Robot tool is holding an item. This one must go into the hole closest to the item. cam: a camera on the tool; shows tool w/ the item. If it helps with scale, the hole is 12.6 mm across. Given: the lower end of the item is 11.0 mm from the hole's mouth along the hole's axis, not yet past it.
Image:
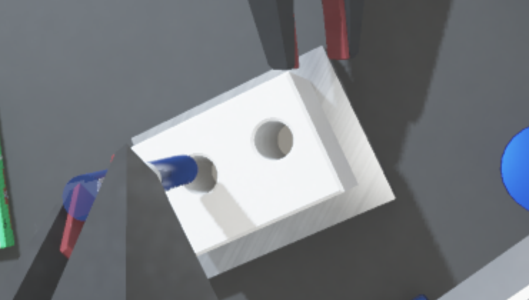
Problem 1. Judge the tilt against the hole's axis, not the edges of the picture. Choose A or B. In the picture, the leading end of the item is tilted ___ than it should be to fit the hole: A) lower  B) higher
B

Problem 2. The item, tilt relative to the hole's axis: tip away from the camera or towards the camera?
Away

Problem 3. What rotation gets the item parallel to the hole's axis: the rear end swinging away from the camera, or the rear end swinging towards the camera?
Away

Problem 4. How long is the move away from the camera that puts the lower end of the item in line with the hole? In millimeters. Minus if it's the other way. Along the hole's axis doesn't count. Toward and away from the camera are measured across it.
-1.2

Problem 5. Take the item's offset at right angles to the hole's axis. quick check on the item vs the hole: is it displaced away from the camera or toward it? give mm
away from the camera, 1.2 mm
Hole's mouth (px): (198, 175)
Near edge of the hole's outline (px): (217, 172)
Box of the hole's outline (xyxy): [179, 155, 217, 195]
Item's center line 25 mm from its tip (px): (163, 175)
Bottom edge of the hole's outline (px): (200, 195)
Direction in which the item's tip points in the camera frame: [0.25, 0.02, 0.97]
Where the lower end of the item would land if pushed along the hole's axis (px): (193, 168)
